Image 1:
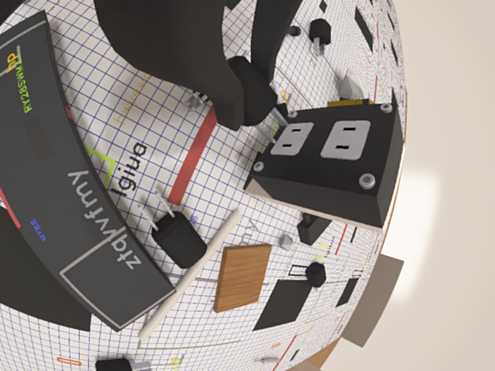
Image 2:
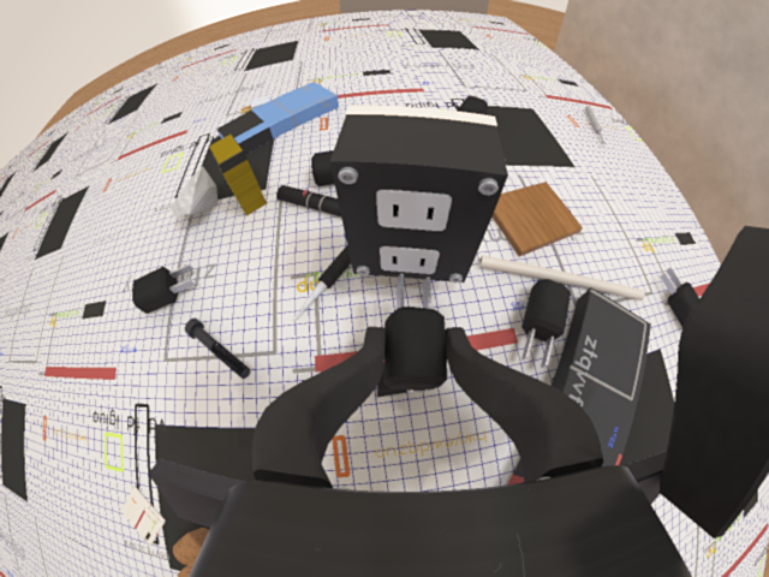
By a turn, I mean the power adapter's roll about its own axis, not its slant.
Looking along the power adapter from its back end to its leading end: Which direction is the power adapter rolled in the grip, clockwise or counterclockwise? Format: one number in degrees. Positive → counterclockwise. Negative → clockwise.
-15
